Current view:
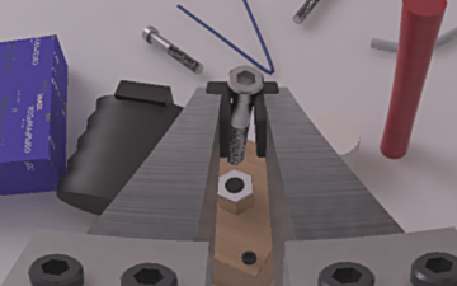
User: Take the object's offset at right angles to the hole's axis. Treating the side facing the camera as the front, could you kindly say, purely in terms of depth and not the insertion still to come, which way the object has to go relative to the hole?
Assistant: Toward the back
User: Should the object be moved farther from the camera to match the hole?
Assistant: Yes
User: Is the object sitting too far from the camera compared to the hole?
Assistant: No
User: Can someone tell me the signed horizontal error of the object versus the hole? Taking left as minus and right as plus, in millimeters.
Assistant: +1.1 mm
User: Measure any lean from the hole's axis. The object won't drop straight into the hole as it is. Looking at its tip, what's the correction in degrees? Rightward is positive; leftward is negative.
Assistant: +7°
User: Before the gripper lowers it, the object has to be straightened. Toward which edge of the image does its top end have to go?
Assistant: Left
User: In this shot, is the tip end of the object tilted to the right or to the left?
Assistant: It's tilted to the left.
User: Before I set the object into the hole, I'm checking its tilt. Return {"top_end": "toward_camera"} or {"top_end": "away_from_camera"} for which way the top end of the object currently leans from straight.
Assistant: {"top_end": "toward_camera"}
